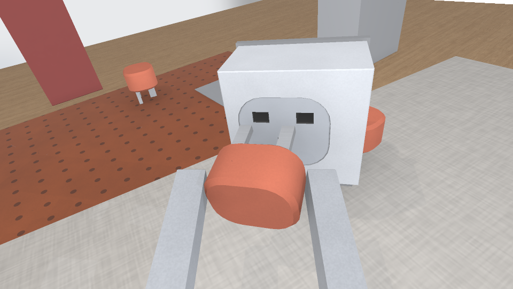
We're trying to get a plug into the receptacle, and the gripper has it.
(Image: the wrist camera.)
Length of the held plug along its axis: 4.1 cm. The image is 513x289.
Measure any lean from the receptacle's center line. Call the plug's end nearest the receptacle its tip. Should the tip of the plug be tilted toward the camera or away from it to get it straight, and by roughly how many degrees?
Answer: Away from the camera, 10°

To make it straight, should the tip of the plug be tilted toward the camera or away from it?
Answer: The tip should be tilted 10° away from the camera.

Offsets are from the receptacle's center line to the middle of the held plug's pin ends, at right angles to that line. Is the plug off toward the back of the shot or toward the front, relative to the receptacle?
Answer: Toward the back

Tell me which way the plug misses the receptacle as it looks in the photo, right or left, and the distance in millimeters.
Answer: Left, 5.1 millimeters

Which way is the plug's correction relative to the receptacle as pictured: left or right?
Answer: Right

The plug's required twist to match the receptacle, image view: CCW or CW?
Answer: CW

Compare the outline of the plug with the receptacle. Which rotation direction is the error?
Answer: Counterclockwise
